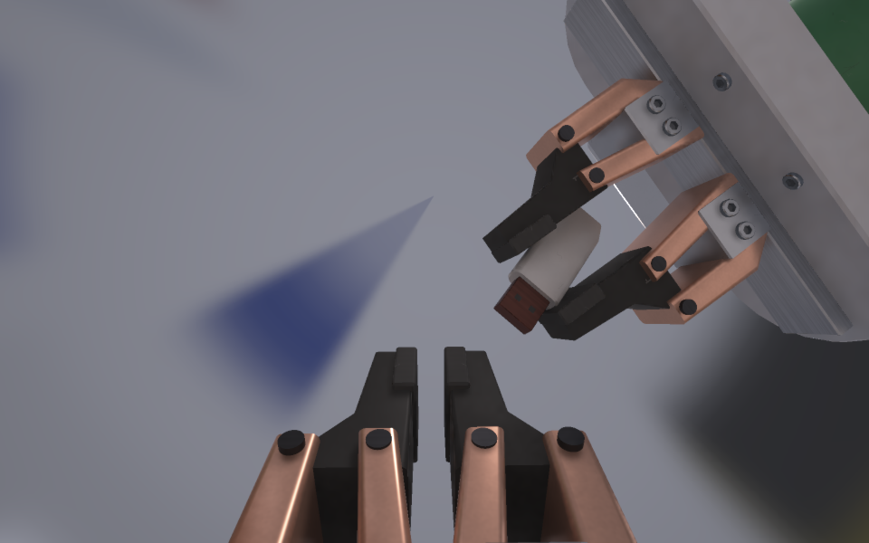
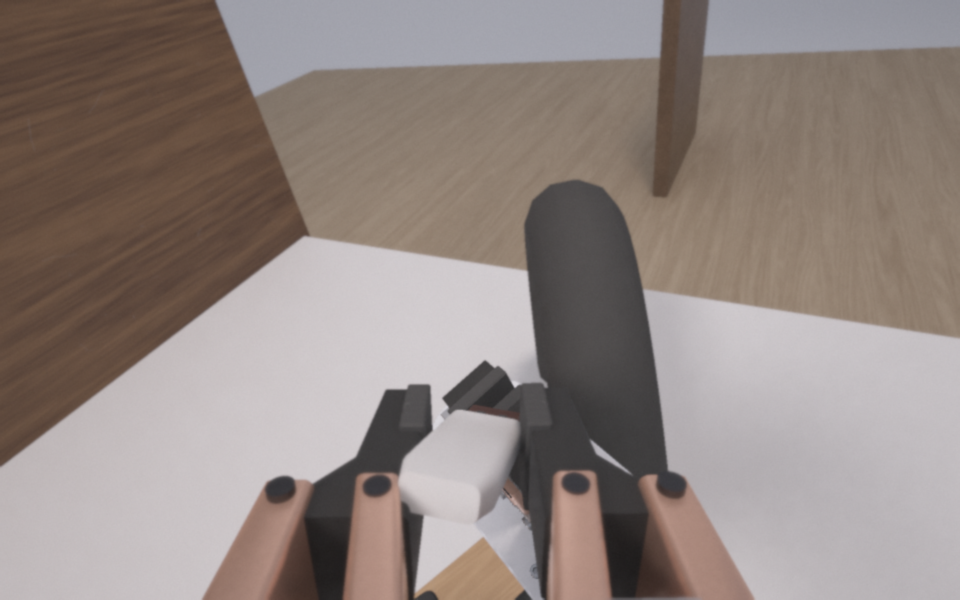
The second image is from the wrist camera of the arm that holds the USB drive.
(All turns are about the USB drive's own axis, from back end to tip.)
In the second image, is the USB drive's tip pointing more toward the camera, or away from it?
Away
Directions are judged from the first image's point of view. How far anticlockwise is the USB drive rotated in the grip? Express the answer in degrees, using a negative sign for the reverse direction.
+7
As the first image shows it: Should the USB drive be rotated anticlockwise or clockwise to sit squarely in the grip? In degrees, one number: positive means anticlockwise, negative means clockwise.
-7
